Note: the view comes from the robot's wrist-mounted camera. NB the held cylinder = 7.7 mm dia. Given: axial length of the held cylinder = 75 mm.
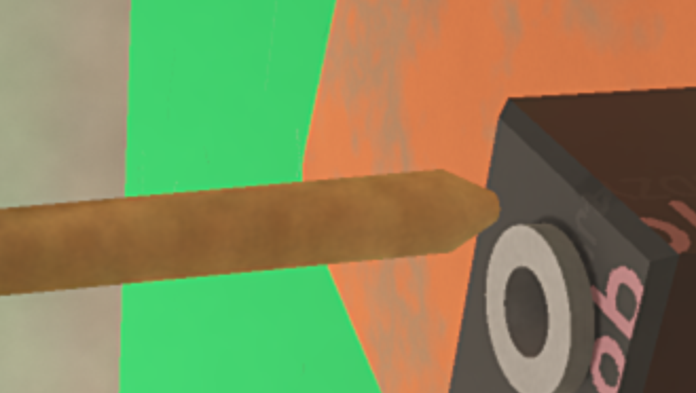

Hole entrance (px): (525, 312)
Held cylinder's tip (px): (492, 206)
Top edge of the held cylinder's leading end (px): (490, 191)
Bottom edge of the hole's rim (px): (529, 358)
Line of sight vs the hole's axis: 64°
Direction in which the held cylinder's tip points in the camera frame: [0.99, -0.09, 0.12]
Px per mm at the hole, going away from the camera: 5.0
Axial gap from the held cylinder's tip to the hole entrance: 4.4 mm
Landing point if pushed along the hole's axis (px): (538, 203)
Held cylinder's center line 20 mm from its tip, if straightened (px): (278, 221)
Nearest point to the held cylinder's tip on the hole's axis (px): (480, 315)
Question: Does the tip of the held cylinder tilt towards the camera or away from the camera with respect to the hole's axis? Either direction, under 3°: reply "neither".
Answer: neither
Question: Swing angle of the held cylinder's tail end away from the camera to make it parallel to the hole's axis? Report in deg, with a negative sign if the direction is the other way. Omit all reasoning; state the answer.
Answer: +1
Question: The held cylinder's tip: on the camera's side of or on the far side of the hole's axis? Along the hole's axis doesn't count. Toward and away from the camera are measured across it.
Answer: Camera's side
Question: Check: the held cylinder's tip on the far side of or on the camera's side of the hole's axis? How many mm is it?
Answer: 4.4 mm to the camera's side
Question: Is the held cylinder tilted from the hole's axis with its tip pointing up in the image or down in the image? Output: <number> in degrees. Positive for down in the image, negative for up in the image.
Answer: -1
